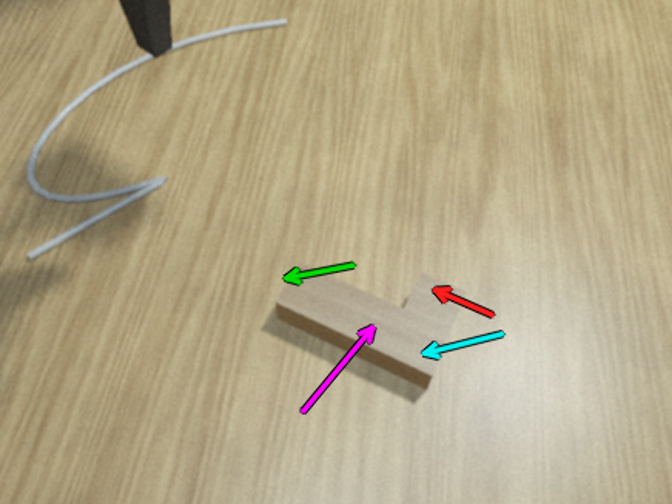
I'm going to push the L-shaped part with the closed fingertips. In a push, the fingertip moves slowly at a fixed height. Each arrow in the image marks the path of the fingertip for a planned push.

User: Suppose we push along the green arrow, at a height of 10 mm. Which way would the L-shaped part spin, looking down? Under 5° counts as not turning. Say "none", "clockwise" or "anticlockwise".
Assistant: anticlockwise

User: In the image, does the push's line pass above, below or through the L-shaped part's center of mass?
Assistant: Above it

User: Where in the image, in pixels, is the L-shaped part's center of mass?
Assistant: (377, 320)

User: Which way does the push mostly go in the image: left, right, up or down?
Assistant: left

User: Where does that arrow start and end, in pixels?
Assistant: From (352, 265) to (286, 278)
